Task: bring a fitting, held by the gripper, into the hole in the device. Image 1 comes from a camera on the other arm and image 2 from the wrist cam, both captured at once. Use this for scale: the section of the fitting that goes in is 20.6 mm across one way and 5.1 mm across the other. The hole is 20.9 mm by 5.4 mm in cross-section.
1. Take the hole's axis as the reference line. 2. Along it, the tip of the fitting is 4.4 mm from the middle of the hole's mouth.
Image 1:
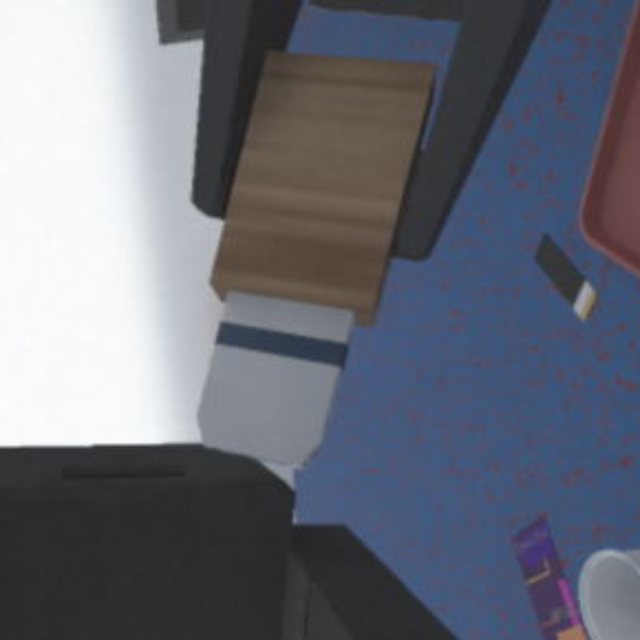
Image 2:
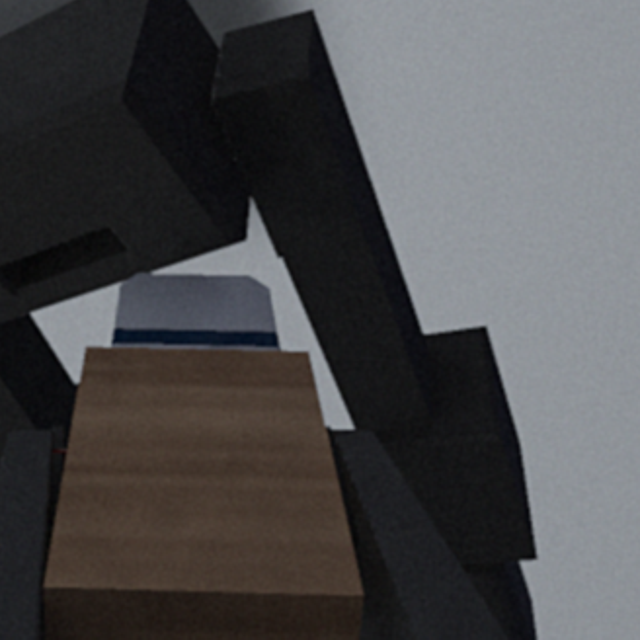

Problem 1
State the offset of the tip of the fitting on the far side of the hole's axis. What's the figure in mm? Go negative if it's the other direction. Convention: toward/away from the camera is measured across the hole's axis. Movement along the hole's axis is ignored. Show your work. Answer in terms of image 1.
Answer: Image 1: tip at (252, 457), hole at (129, 472)
Image 2: tip at (193, 287), hole at (60, 263)
Let g be the gap along the axis, d the offset away from image 1's camera, and s the offset to the right in image 1
s ≈ 20.2 mm
In image 1 it looks 3.0 mm out along the axis: 0.97 g + 0.26 d - 0.02 s = 3.0
In image 2 it looks -1.8 mm out along the axis: 0.74 g - 0.57 d - 0.35 s = -1.8
Solving: g = 4.4 mm, d = -3.5 mm
Answer: -3.5
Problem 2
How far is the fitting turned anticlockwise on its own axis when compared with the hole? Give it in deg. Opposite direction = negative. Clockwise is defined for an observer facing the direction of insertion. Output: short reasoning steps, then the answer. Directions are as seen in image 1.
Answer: Across its tip, its midline runs from (204, 446) to (302, 468)
Matched to the hole, that would run from (206, 444) to (297, 469)
So it's rolled about 31° clockwise
Answer: -31
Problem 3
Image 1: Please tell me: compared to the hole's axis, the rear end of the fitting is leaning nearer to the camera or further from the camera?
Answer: further
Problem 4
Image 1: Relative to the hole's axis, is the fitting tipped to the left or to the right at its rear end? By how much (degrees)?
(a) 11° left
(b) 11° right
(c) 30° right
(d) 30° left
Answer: b
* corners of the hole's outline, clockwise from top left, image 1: (65, 469), (185, 467), (193, 475), (69, 478)
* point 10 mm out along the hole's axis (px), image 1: (130, 413)
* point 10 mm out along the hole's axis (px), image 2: (45, 314)
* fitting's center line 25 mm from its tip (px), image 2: (195, 386)
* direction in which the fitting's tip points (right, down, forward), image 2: [0.03, -0.36, 0.93]
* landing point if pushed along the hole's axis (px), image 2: (196, 264)
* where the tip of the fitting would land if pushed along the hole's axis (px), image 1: (250, 483)
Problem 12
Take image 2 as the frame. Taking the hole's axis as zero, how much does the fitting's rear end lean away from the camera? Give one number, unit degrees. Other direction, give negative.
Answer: -21
